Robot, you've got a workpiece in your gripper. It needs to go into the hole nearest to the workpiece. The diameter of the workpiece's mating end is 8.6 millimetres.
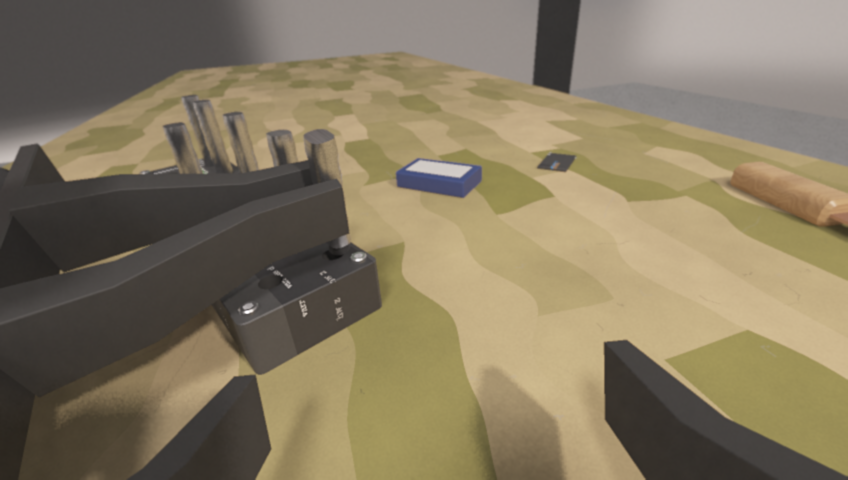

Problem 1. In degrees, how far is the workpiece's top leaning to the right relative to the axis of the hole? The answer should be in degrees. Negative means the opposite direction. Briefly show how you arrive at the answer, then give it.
Tip at (339, 248)
30 mm back along its center line: (328, 186)
If it were straight, that would be at (326, 178)
The difference has a component of 0.1 px to the right
At about 2.85 px/mm, that's 0.1 / 2.85 = 0.0 mm
Its top leans asin(0.0 / 30) = 0° that way
Answer: 0
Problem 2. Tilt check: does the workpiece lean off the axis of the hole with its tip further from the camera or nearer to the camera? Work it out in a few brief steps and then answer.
If it were straight, the workpiece would be seen about 60° from end-on
It's seen about 48° from end-on
Its top leans 60 - 48 = 12° nearer to the camera, so its tip points further from the camera
Answer: further
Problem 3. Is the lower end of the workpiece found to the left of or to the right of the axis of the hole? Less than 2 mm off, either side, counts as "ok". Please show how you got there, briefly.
Tip at (339, 248), hole at (333, 254)
Gap along the axis ≈ 1.0 mm
Pushed straight in, it lands at (340, 250)
Its miss has a component of 7.7 px to the right
Scale that way ≈ 2.55 px/mm
Offset = 7.7 / 2.55 = 3.0 mm
Answer: right
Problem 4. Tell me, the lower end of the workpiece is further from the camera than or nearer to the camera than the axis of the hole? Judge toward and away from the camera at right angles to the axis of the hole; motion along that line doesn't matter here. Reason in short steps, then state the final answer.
Tip at (339, 248), hole at (333, 254)
Gap along the axis ≈ 1.0 mm
Pushed straight in, it lands at (340, 250)
Its miss has a component of 2.6 px further from the camera
Scale that way ≈ 1.26 px/mm
Offset = 2.6 / 1.26 = 2.1 mm
Answer: further
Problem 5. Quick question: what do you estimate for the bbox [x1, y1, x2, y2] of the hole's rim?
[321, 248, 344, 260]
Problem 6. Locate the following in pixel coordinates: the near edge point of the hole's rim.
(334, 260)
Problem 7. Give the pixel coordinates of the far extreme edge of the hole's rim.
(332, 248)
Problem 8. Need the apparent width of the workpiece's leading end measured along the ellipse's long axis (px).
21
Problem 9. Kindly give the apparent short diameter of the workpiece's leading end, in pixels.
13
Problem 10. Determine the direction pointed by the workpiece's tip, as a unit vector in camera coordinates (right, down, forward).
[-0.01, 0.74, 0.67]
